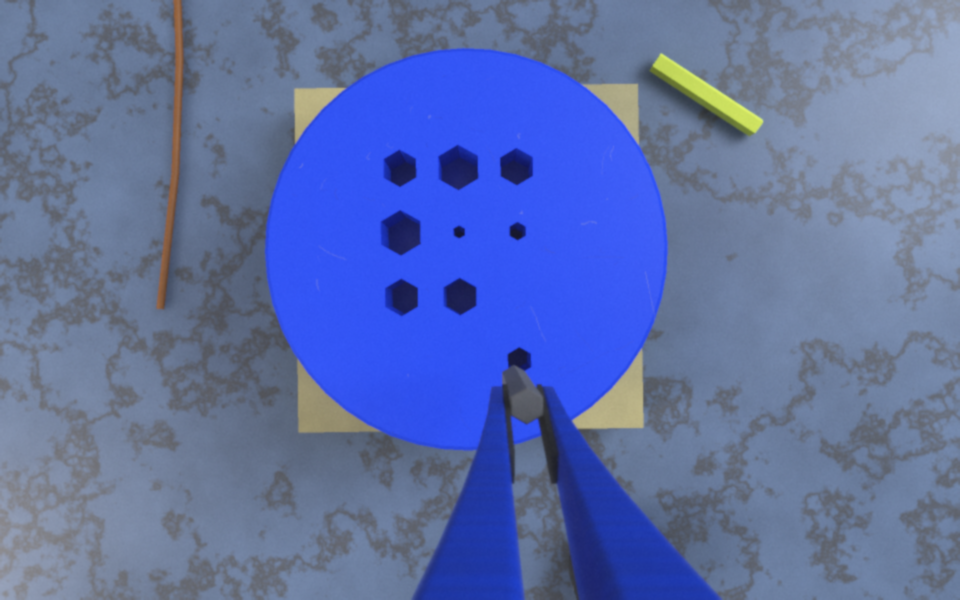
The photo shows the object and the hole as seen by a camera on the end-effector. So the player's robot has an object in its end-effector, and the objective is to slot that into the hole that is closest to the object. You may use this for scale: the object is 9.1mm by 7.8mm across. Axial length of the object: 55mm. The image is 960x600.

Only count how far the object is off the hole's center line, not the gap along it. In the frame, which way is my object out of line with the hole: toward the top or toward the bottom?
bottom
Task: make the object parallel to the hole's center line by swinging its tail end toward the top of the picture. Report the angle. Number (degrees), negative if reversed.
0
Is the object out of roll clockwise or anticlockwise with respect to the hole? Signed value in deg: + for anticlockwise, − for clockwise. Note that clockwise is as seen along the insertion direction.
-1
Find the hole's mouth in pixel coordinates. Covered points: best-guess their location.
(519, 360)
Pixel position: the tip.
(513, 378)
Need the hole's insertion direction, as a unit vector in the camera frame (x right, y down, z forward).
[0.00, 0.01, 1.00]
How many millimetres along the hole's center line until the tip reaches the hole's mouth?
Can't tell exactly when looking along the axis: roughly 14 to 38 mm. A look from the side would settle it.
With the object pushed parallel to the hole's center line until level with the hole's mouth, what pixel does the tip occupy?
(509, 368)
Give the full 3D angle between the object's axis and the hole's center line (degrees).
0
